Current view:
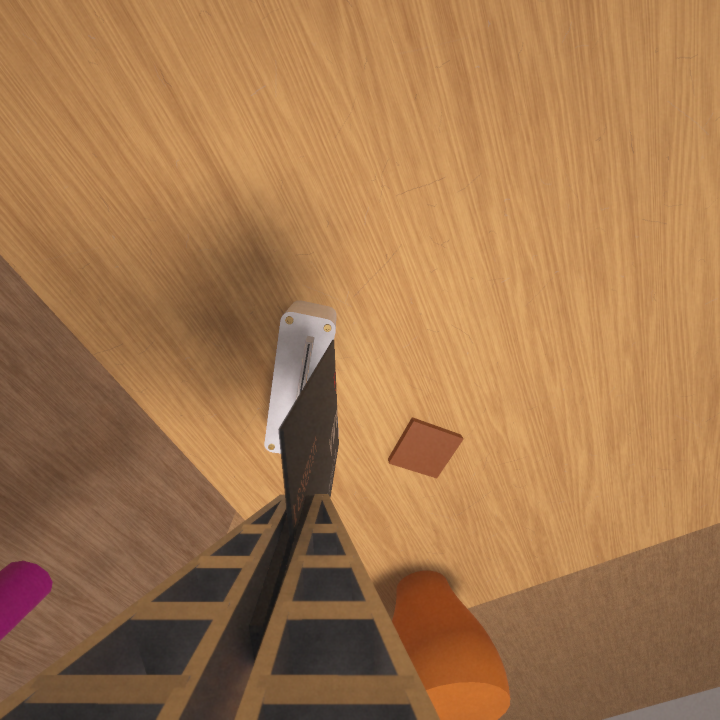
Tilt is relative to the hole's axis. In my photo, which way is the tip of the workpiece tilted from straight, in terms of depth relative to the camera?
Away from the camera
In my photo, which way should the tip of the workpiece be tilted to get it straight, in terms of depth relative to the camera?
Toward the camera
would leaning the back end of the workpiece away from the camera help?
yes
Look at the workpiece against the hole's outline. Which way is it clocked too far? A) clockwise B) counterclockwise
B
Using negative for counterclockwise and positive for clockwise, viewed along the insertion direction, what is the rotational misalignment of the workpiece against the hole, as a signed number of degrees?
-14°
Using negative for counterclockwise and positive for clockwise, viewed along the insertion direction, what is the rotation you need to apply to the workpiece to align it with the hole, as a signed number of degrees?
+14°
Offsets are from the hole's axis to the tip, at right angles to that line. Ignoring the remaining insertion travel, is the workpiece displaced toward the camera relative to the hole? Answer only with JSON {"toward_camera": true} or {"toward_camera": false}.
{"toward_camera": true}
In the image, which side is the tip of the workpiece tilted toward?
Right
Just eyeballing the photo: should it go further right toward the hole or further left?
It should go further left.
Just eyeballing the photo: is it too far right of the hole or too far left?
It's too far right.
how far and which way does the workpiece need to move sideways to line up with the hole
19.3 mm left
